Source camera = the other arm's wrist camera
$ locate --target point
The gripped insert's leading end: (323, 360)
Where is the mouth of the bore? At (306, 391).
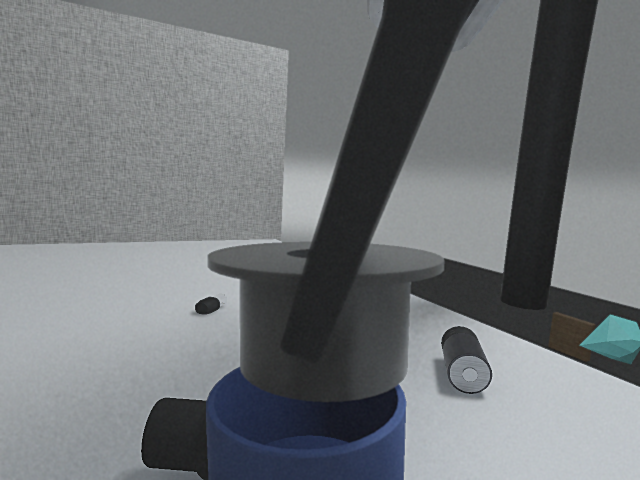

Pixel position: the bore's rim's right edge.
(396, 390)

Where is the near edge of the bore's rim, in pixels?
(304, 449)

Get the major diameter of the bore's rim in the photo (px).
184 px

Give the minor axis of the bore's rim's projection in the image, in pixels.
95 px

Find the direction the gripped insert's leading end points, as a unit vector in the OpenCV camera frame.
[-0.01, 0.99, 0.10]

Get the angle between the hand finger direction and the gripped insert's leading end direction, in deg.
19 deg

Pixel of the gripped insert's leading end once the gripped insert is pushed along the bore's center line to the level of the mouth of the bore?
(323, 376)

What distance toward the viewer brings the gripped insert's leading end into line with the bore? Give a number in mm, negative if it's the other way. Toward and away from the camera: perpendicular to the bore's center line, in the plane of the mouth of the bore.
7

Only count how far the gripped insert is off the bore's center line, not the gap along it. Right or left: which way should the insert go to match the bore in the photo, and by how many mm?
Left, 4 mm

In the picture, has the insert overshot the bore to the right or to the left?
It has overshot to the right.

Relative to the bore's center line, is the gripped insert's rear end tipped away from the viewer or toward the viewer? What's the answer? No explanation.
Away

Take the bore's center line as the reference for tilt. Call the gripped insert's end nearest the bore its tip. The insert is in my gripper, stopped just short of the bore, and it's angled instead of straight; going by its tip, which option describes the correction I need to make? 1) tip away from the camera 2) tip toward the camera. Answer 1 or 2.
1

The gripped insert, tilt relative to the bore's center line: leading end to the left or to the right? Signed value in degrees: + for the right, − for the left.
-1
